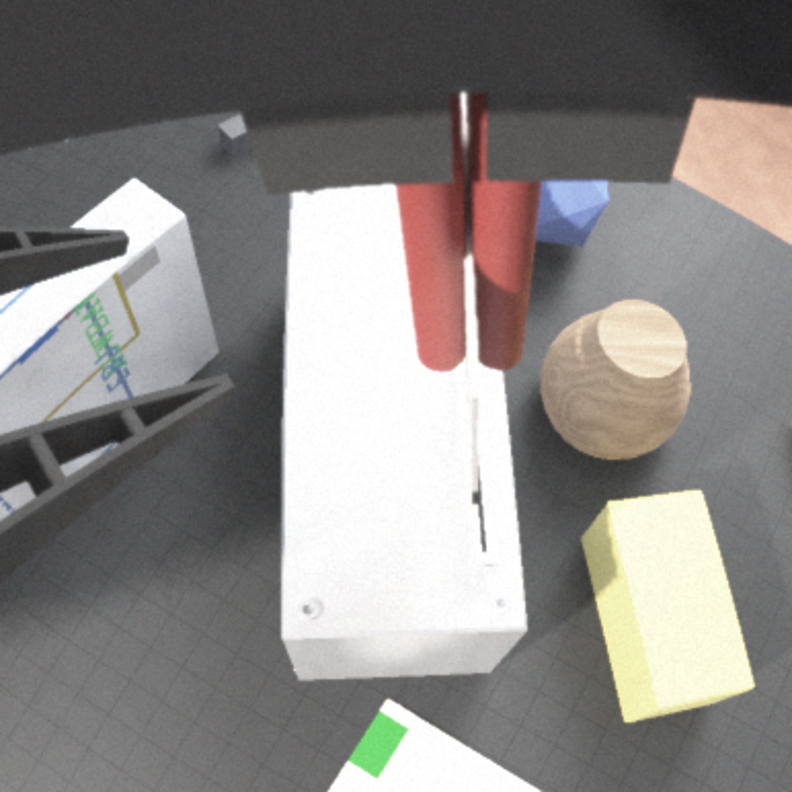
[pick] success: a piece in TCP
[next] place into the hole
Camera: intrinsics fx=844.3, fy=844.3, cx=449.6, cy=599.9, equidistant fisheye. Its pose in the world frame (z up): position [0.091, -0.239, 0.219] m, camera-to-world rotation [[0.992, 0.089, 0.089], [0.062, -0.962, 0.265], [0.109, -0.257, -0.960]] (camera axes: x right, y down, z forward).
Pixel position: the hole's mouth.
(474, 431)
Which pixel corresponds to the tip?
(468, 456)
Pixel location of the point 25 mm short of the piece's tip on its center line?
(468, 405)
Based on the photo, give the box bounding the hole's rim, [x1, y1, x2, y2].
[463, 329, 487, 547]
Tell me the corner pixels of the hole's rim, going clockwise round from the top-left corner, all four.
(463, 329), (469, 329), (487, 547), (480, 547)
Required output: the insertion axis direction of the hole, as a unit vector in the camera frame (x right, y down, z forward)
[-0.11, 0.26, 0.96]
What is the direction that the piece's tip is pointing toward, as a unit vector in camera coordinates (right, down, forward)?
[0.02, 0.20, 0.98]
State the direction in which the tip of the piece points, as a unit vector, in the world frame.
[0.13, 0.07, -0.99]
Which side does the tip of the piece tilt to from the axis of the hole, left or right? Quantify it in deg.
6° right
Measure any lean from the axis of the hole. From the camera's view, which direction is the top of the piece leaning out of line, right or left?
Left
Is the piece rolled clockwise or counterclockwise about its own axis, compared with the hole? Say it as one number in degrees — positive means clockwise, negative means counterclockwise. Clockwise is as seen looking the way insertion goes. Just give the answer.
2
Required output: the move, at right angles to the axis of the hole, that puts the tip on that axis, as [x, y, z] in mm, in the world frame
[1.4, 8.0, 0.0]
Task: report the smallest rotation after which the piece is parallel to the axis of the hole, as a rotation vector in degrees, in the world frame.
[-4, 7, 0]
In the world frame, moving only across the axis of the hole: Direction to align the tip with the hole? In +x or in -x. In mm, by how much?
1 mm +x
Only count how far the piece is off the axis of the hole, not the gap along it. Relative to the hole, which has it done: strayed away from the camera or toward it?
toward
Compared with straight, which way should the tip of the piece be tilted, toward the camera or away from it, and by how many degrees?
Toward the camera, 5°
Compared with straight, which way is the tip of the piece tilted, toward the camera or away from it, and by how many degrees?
Away from the camera, 5°
